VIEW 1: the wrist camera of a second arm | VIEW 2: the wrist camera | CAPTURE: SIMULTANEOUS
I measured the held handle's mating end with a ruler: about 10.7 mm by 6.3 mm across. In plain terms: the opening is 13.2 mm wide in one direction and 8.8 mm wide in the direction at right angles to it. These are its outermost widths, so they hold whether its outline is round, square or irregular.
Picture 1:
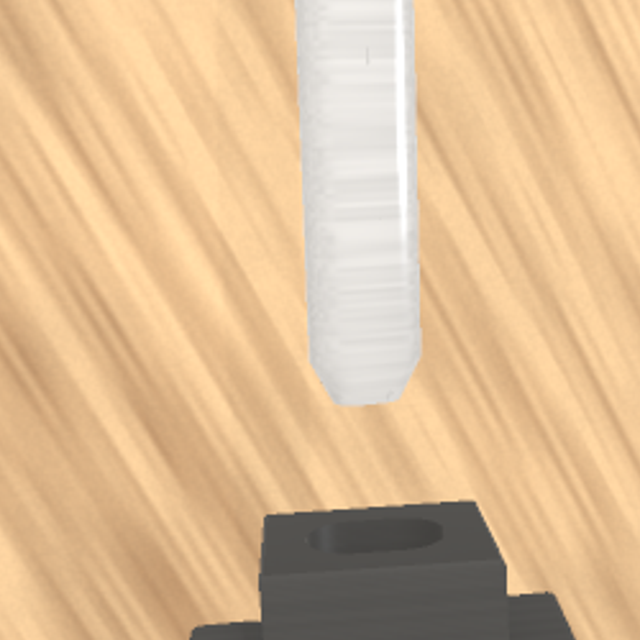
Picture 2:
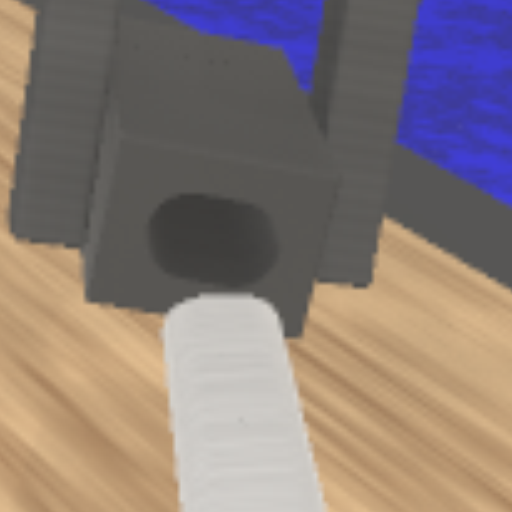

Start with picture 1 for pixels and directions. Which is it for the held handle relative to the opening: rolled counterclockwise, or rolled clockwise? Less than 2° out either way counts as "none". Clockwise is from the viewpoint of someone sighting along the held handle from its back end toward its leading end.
counterclockwise
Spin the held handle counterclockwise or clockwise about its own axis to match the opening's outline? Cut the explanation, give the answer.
clockwise
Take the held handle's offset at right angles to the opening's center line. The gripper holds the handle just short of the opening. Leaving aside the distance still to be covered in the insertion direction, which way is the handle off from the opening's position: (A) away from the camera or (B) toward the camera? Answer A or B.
A
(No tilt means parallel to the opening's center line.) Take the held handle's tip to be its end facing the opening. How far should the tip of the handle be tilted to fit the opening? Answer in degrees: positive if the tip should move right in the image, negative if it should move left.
+2°
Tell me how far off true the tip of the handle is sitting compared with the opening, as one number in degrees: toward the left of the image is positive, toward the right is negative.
2°
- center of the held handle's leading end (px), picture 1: (366, 399)
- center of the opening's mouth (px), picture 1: (375, 535)
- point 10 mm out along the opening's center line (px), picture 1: (369, 432)
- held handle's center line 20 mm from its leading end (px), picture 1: (360, 186)
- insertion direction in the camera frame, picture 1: [0.06, 0.98, 0.19]
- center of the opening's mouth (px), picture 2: (213, 240)
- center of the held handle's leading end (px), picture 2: (218, 314)
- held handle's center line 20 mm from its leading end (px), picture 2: (233, 401)
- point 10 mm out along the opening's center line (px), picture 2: (223, 276)
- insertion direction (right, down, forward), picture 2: [-0.10, -0.38, 0.92]
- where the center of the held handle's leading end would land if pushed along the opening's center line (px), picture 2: (207, 268)
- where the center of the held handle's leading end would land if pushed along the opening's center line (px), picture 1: (373, 525)
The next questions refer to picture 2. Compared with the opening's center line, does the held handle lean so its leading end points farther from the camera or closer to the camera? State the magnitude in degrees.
1° farther
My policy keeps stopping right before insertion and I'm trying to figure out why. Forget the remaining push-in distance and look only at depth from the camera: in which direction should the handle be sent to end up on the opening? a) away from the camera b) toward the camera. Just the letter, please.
b
